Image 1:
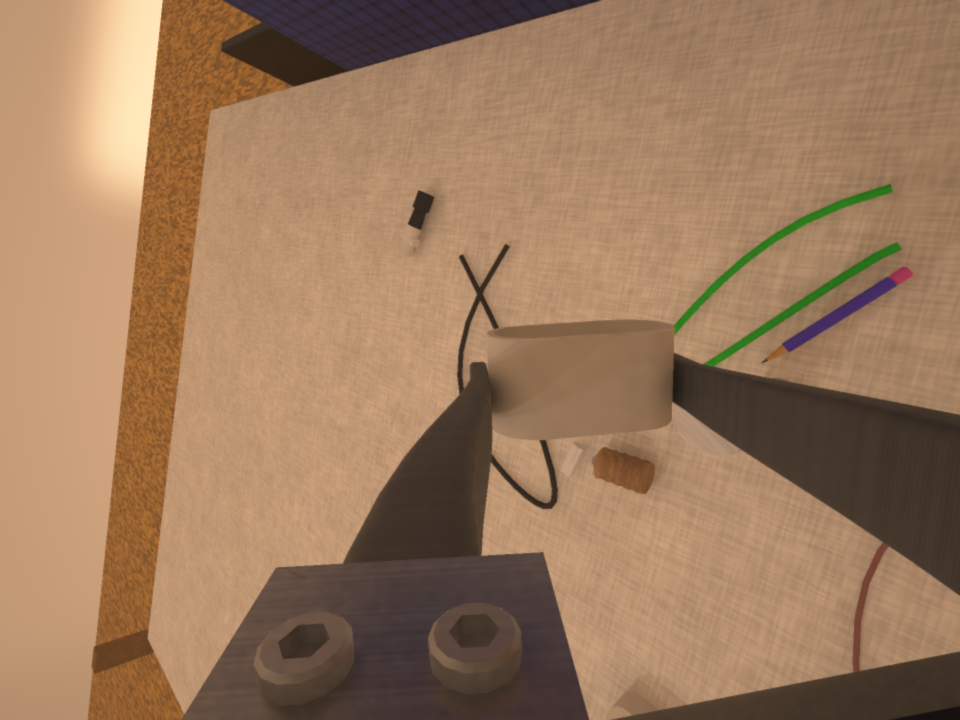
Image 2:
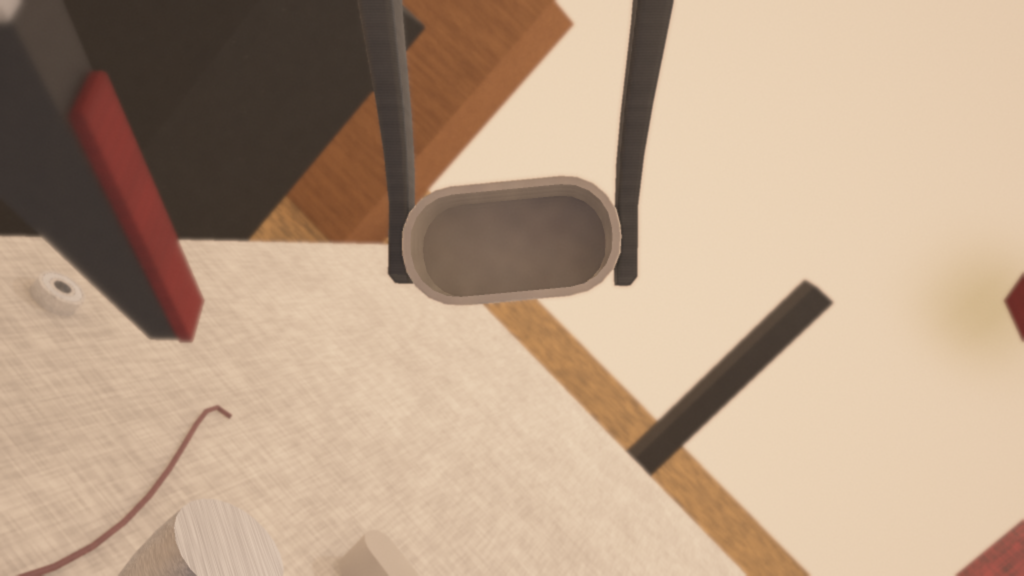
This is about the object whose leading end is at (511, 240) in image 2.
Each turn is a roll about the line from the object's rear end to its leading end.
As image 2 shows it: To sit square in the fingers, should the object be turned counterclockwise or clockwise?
clockwise

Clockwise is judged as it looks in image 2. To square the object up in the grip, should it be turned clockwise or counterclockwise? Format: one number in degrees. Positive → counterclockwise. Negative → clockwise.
-6

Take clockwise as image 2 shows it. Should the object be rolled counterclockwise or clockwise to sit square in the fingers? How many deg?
6° clockwise
